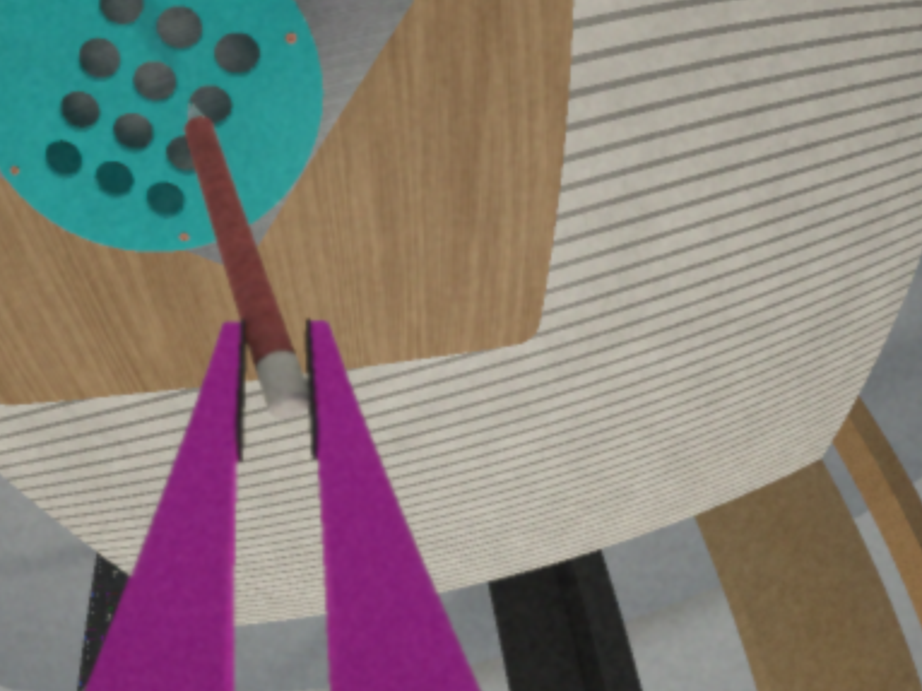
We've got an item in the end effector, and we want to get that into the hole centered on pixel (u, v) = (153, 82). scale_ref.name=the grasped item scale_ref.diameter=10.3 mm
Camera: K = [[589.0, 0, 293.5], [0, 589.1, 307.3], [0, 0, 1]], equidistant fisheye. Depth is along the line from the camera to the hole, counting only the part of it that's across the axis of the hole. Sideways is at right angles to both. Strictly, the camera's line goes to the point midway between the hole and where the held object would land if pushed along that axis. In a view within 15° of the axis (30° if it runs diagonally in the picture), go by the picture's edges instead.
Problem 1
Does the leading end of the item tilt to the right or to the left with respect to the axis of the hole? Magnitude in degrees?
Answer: Left, 18 degrees
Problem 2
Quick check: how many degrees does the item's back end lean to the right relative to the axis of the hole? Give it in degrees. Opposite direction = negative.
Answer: +18
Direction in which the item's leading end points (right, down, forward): [-0.29, -0.75, 0.59]
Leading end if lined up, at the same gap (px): (147, 94)
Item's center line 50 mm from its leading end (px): (216, 183)
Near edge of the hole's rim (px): (162, 63)
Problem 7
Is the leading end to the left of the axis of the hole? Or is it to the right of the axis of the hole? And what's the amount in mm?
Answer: Right, 16.5 mm
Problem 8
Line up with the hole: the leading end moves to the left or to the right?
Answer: Left
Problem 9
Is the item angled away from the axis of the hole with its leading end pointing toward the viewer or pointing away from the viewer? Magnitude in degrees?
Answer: Toward, 2 degrees
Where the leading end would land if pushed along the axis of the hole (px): (195, 91)
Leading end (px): (190, 103)
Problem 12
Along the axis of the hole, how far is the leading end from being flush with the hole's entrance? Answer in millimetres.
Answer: Unclear from this far: probably 7 to 31 mm. A closer look would settle it.
